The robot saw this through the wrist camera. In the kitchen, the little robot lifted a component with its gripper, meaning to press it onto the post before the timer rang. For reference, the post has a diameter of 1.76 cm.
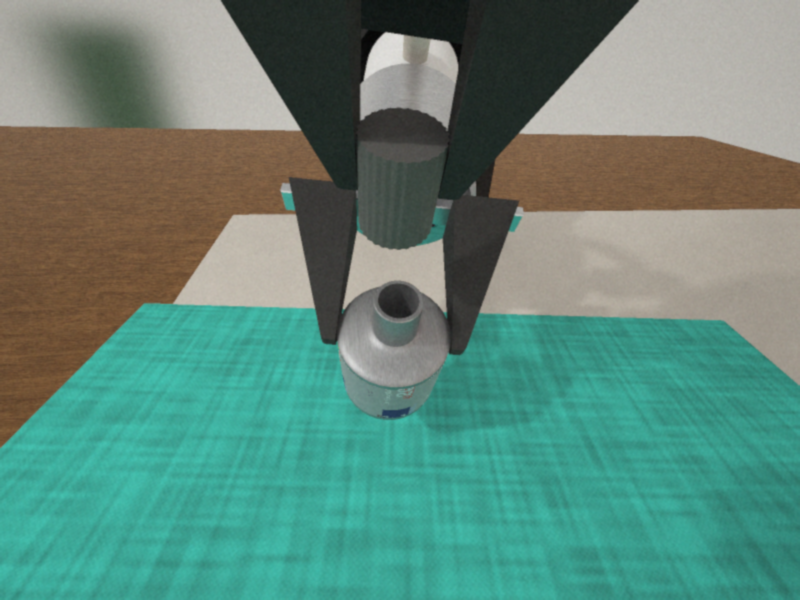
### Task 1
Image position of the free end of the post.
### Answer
[398, 300]
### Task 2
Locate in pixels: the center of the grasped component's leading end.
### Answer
[395, 222]
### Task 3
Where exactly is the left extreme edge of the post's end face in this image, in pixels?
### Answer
[373, 297]
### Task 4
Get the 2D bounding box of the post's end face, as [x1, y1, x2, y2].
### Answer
[373, 279, 423, 322]
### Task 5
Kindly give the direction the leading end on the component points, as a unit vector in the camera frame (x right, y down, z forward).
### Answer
[-0.08, 0.54, 0.84]
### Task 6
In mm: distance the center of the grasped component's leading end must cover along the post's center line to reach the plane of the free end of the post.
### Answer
23.7 mm
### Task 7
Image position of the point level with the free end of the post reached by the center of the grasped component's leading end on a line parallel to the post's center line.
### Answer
[391, 269]
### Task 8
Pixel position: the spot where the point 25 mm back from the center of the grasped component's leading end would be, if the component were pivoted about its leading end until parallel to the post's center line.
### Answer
[401, 150]
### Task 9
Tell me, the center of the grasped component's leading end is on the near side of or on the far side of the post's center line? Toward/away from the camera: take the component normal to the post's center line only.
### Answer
far side
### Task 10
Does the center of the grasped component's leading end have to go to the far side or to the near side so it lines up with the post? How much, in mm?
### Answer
near side, 13.3 mm
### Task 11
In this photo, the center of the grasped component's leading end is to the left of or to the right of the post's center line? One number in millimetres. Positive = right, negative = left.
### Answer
-3.9
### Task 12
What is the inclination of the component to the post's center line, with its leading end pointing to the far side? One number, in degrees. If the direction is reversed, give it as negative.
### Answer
0
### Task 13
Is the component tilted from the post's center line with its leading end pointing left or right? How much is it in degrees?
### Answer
0°
